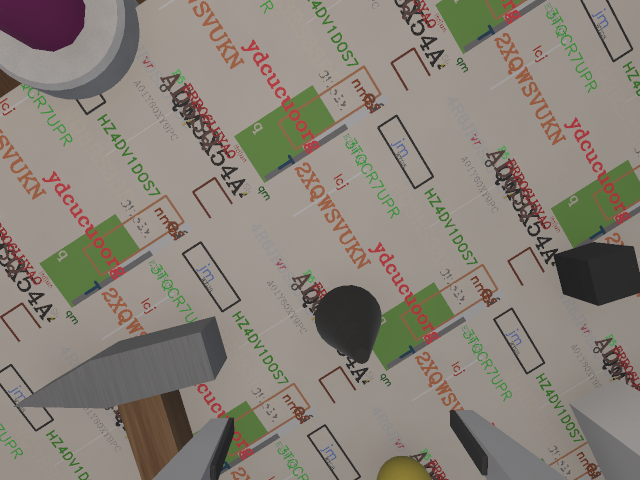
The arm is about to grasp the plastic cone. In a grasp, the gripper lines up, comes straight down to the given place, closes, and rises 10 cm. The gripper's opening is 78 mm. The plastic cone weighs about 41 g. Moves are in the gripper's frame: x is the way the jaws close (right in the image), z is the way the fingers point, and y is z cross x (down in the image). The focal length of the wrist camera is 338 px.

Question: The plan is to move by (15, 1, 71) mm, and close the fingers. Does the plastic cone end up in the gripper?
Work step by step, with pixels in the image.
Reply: Open fingertips: (288, 346) and (424, 342)
Their height above the table: 47 mm
Way in: clear.
The fingers overlap it by 16 mm from their tips.
Width at the pads: 17 mm
Once gripped, the pads press on it about 15° from head-on.
Weight: about 41 g
Center of mass: (351, 327), 0 mm horizontally from the middle of where it's gripped
The pads can hold that.
Answer: Yes
